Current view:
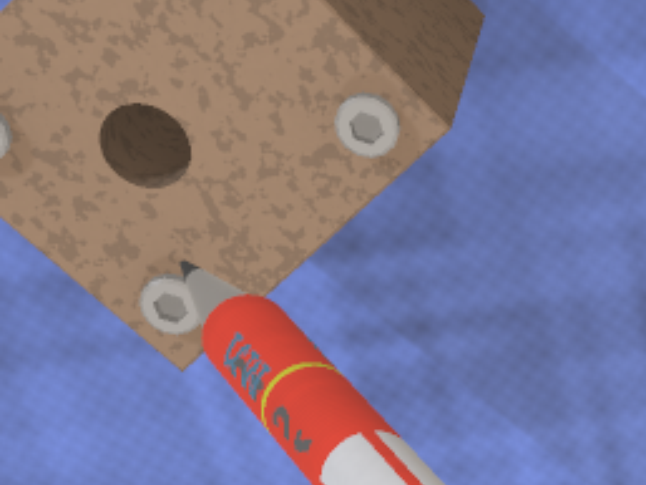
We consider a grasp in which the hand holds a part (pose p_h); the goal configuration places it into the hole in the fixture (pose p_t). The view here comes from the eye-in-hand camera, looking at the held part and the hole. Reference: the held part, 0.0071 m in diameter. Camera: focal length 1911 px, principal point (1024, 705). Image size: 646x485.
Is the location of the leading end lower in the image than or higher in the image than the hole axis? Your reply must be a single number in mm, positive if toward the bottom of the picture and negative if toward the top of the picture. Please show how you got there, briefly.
Leading end at (183, 264), hole at (145, 146)
Gap along the axis ≈ 25.8 mm
Pushed straight in, it lands at (236, 174)
Its miss has a component of 33.2 px toward the bottom of the picture
Scale that way ≈ 10.45 px/mm
Offset = 33.2 / 10.45 = 3.2 mm
Answer: 3.2

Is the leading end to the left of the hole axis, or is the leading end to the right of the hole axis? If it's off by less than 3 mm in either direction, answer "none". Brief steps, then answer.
Leading end at (183, 264), hole at (145, 146)
Gap along the axis ≈ 25.8 mm
Pushed straight in, it lands at (236, 174)
Its miss has a component of 83.4 px to the right
Scale that way ≈ 10.71 px/mm
Offset = 83.4 / 10.71 = 7.8 mm
Answer: right

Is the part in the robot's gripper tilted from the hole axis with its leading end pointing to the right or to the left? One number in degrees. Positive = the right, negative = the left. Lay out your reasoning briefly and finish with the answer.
Leading end at (183, 264)
30 mm back along its center line: (304, 401)
If it were straight, that would be at (102, 401)
The difference has a component of 186.3 px to the right
At about 13.8 px/mm, that's 186.3 / 13.8 = 13.5 mm
Its back end leans asin(13.5 / 30) = 27° that way, so its leading end points to the left
Answer: -27

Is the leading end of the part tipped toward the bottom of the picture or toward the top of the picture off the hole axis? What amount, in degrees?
up, 5 degrees

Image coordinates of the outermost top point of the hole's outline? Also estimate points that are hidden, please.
(134, 103)
